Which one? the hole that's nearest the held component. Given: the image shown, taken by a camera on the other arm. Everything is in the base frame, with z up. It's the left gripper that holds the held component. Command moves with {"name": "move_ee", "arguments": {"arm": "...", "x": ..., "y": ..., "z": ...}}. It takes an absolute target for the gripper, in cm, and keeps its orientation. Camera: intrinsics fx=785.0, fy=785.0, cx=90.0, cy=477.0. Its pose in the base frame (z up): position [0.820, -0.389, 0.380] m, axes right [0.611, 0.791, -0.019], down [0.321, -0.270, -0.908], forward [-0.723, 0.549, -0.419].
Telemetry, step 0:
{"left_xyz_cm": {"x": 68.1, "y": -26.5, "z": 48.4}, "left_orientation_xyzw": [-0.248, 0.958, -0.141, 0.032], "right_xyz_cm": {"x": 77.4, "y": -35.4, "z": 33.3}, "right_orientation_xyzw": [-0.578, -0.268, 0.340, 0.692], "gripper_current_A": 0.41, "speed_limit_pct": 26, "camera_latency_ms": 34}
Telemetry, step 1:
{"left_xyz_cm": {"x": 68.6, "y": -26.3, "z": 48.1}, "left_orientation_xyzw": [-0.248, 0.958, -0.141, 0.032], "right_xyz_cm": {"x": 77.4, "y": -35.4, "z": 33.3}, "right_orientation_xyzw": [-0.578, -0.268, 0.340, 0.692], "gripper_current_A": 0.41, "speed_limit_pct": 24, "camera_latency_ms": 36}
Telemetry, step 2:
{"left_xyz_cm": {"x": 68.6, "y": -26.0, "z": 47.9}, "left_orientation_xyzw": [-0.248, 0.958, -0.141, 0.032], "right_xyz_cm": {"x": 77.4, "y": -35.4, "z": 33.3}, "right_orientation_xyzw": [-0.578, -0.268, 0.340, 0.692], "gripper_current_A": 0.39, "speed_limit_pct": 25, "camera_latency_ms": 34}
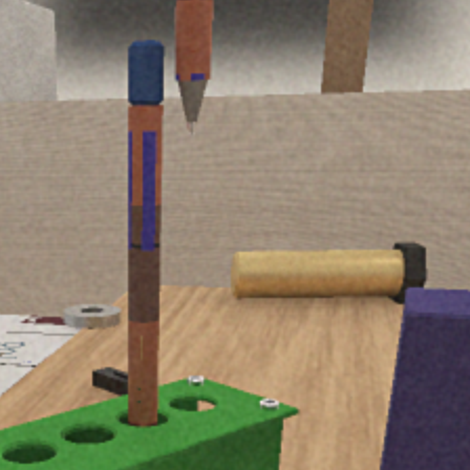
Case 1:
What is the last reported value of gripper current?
0.39 A
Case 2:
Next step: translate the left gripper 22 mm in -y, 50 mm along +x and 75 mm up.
{"name": "move_ee", "arguments": {"arm": "left", "x": 73.6, "y": -28.2, "z": 55.4}}
